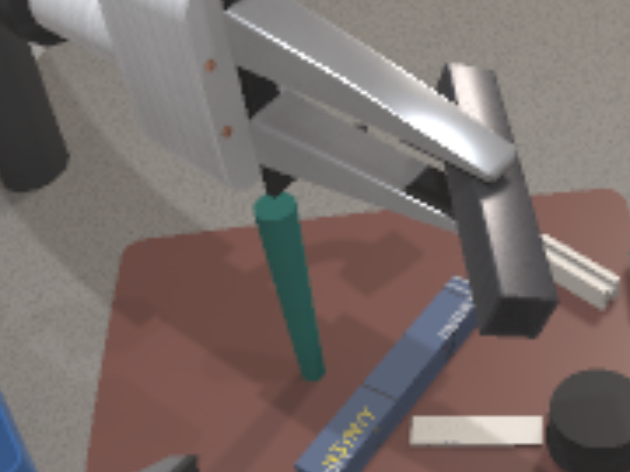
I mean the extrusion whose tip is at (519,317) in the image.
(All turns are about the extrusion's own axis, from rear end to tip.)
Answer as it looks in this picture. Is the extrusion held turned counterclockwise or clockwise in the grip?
Clockwise
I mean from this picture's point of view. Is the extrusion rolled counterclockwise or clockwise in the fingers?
Clockwise
